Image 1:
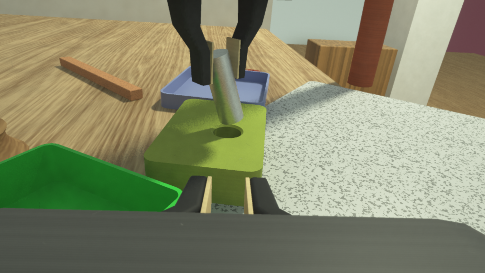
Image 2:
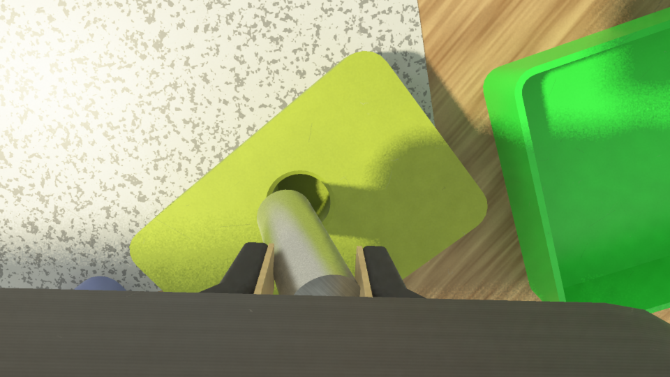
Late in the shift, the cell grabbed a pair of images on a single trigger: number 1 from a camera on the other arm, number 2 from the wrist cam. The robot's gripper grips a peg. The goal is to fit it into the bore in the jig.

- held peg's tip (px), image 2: [284, 215]
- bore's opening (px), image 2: [300, 204]
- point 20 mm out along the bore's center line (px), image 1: [228, 107]
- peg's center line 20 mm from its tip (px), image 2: [297, 243]
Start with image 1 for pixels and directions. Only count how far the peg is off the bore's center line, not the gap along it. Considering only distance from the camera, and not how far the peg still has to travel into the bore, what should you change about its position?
Move it closer to the camera
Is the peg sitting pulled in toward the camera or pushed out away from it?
Pushed out away from the camera, 4.3 mm.
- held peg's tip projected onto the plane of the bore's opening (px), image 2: [287, 206]
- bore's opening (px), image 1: [227, 130]
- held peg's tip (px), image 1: [231, 118]
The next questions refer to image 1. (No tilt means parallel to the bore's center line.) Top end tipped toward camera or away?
toward
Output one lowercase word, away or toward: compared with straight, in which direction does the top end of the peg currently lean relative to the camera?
toward
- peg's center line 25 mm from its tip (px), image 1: [224, 89]
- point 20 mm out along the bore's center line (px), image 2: [297, 223]
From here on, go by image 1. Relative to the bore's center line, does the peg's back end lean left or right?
left
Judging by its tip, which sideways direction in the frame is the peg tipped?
Right
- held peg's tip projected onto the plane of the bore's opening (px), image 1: [230, 128]
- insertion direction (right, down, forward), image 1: [-0.07, 0.89, 0.45]
